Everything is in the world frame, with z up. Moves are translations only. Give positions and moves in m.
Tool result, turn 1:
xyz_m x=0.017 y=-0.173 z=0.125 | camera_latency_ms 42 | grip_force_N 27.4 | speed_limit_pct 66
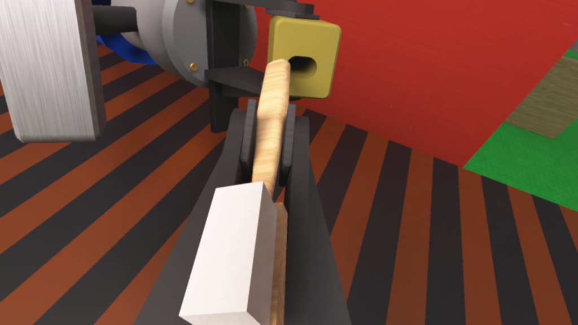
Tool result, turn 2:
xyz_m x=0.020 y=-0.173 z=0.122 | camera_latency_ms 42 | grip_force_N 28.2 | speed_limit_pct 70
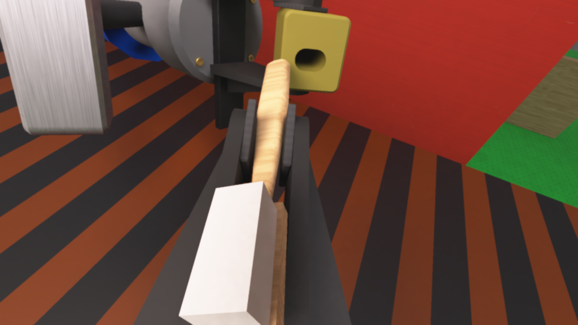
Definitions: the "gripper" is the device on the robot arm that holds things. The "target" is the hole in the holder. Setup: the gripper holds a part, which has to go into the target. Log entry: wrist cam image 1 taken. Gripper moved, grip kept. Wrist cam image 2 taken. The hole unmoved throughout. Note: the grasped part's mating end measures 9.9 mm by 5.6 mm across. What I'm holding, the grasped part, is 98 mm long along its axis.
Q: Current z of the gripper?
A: 0.122 m
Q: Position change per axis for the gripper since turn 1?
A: x=0.003 y=0.000 z=-0.003
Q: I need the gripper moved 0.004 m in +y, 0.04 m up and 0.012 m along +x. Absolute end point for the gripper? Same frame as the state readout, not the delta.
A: x=0.032 y=-0.169 z=0.162
